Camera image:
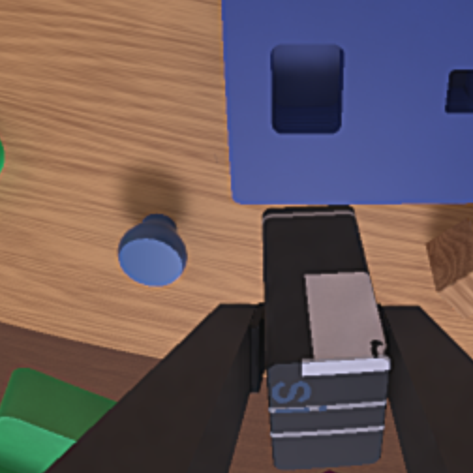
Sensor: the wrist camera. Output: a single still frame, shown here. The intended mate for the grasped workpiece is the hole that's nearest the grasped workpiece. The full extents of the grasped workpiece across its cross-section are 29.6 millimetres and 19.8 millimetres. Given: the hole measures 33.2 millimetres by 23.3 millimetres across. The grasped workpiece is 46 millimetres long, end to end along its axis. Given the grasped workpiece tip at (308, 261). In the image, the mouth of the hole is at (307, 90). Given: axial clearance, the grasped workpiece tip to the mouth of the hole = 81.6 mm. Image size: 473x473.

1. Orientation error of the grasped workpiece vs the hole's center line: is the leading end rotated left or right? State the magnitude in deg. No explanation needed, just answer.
Left, 3°

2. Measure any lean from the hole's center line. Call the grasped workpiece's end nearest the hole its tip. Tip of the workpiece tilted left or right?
Left
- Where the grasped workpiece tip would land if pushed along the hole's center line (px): (304, 89)

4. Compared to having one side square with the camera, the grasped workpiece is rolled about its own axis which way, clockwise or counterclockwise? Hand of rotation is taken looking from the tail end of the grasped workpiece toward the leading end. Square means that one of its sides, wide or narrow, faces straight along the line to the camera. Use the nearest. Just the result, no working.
Clockwise

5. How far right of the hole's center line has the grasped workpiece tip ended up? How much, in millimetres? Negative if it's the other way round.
-0.7

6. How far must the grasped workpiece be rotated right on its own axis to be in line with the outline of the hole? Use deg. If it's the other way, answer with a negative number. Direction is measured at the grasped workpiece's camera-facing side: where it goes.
1

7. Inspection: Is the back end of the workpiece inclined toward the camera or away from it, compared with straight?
The back end is inclined 5° toward the camera.

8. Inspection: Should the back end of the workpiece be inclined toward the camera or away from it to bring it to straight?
The back end should be inclined 5° away from the camera.
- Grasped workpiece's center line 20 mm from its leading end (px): (316, 321)
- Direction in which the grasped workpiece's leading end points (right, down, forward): [-0.08, -0.43, 0.90]
